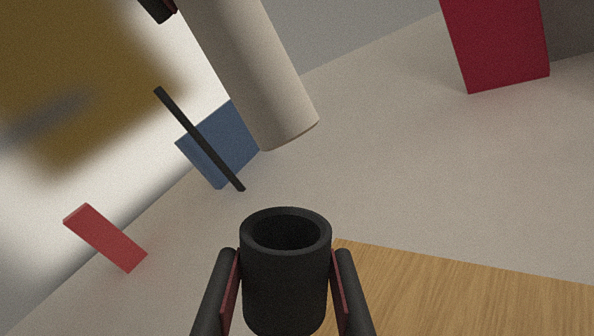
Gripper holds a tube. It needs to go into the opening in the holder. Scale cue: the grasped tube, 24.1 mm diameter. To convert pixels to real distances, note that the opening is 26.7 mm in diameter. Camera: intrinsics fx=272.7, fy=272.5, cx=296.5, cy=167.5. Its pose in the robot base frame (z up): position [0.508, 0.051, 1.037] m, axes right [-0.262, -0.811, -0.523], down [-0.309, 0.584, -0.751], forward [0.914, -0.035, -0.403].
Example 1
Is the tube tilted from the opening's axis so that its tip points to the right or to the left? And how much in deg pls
Right, 30 degrees

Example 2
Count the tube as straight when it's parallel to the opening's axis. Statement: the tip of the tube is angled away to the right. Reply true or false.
true

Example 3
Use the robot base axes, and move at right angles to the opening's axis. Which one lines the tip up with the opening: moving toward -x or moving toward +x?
-x

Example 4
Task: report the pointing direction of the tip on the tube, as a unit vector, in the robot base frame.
[-0.16, 0.11, -0.98]

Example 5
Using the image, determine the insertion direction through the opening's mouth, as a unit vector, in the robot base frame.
[0.00, 0.57, -0.82]

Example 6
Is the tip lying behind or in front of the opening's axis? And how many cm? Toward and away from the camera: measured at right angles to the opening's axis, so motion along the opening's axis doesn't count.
Behind, 0.55 cm

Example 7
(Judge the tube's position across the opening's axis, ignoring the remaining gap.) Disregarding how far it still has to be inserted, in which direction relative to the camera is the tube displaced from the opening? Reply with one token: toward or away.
away

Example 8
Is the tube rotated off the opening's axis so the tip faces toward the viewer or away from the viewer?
Toward

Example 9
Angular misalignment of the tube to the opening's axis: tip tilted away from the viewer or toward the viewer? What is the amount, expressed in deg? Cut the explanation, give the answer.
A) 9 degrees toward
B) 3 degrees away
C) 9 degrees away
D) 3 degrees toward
D
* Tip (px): (291, 136)
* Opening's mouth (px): (286, 226)
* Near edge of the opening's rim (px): (285, 246)
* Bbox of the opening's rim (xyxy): [250, 210, 320, 246]
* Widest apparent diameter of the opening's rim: 70 px
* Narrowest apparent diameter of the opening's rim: 36 px
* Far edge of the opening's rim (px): (286, 210)
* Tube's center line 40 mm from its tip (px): (232, 29)
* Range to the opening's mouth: 10.7 cm
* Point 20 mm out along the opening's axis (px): (287, 177)
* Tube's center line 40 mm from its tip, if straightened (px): (293, 11)
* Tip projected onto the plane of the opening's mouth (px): (289, 219)
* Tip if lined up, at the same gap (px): (287, 139)
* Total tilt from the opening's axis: 30 degrees
